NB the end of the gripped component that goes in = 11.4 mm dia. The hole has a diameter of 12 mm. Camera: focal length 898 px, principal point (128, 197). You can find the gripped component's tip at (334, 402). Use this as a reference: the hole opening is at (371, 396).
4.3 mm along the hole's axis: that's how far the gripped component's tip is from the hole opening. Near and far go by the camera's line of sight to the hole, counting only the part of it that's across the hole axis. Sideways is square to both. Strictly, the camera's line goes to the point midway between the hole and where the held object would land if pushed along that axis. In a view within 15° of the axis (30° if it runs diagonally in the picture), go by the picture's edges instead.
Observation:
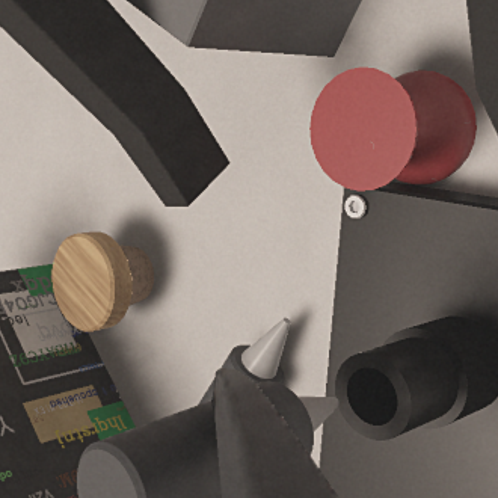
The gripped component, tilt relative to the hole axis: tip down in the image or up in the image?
up
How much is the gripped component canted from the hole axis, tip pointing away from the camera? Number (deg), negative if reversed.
-1
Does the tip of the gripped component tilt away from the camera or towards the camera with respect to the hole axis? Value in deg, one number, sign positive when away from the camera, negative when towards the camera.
-1
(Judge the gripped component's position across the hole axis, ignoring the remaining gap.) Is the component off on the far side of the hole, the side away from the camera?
Yes
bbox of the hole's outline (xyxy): [346, 367, 397, 425]
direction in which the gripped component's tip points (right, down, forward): [0.74, -0.10, 0.66]
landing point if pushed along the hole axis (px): (346, 397)
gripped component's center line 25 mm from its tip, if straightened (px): (256, 430)
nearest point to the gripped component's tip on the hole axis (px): (359, 401)
